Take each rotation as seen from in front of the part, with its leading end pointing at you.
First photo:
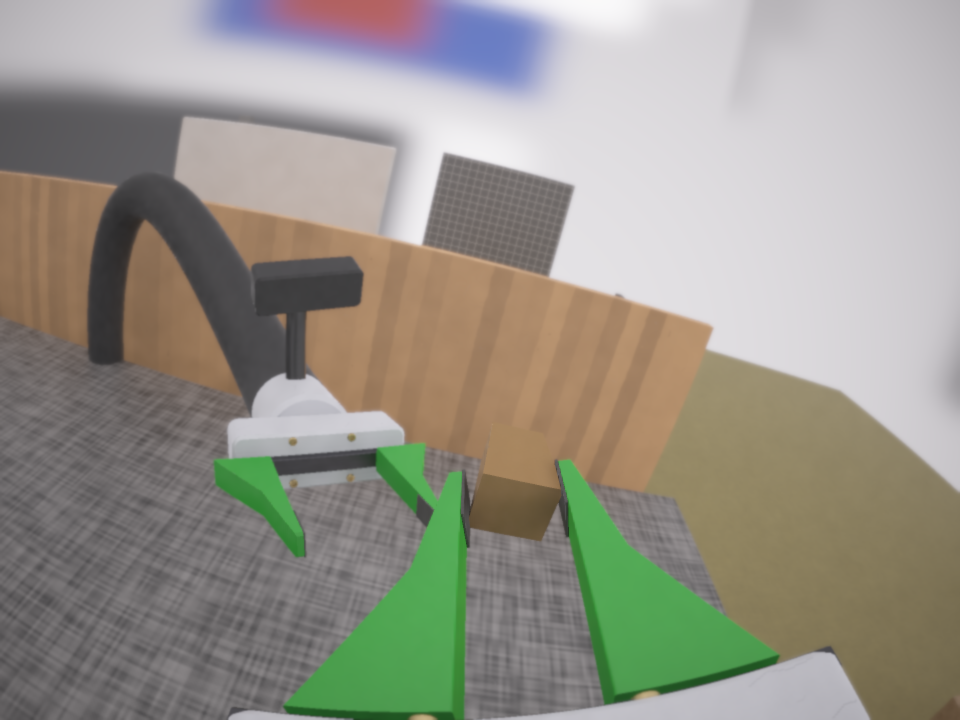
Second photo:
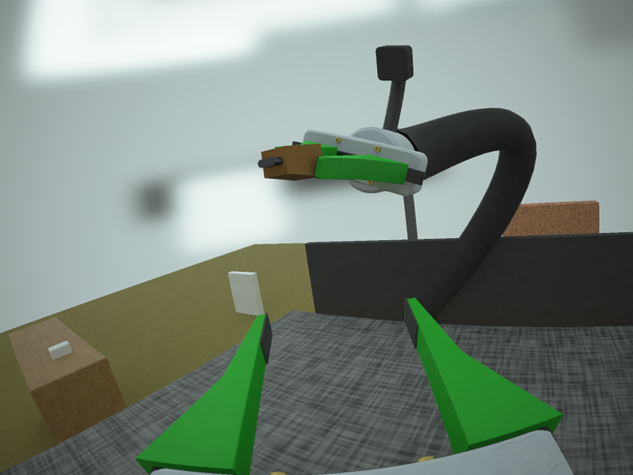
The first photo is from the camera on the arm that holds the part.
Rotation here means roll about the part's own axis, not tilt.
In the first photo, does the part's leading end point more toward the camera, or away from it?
Away
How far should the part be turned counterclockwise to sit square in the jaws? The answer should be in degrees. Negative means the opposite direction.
-20.6
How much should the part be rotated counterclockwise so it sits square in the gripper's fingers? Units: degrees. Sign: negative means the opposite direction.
-20.6
